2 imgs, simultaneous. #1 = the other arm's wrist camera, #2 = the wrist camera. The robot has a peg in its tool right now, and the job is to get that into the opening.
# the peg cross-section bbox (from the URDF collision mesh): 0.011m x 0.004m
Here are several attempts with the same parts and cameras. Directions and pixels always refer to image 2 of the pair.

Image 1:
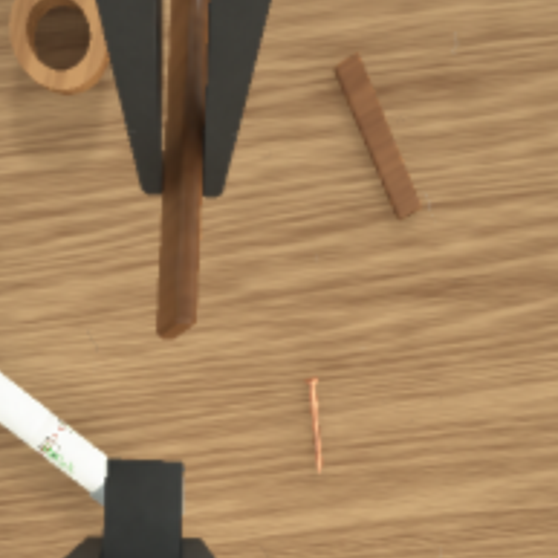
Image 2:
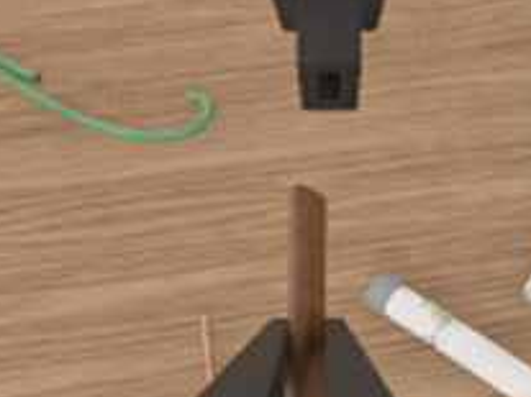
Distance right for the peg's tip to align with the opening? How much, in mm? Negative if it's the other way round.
4
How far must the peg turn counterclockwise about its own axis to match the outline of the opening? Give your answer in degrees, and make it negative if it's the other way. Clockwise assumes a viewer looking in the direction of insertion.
-23
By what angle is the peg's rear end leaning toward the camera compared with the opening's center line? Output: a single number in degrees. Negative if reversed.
-6
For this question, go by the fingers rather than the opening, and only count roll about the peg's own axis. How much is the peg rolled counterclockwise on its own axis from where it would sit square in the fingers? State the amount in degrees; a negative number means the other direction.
23
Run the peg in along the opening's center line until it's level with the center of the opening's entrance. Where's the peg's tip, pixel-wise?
[309, 85]

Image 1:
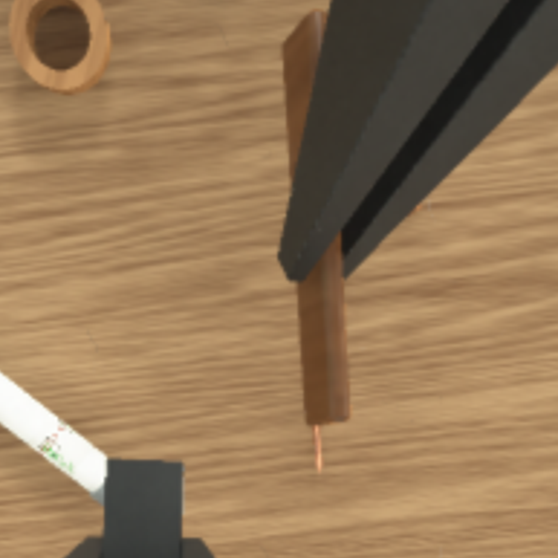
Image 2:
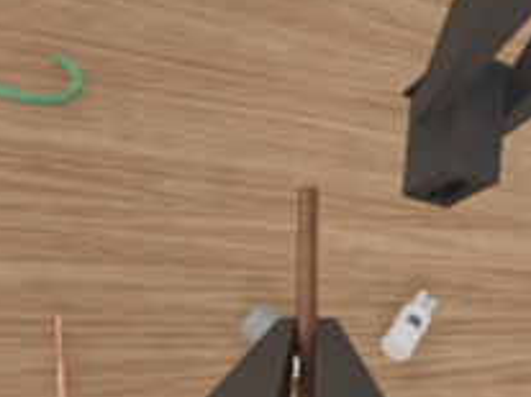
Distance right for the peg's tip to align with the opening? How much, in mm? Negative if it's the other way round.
28
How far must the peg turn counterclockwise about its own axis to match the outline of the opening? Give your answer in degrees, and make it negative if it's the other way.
-21
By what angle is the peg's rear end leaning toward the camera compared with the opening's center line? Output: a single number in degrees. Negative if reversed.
-2
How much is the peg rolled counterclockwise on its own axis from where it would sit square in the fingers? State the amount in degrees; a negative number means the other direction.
-2
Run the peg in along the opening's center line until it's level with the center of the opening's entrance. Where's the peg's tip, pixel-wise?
[312, 156]
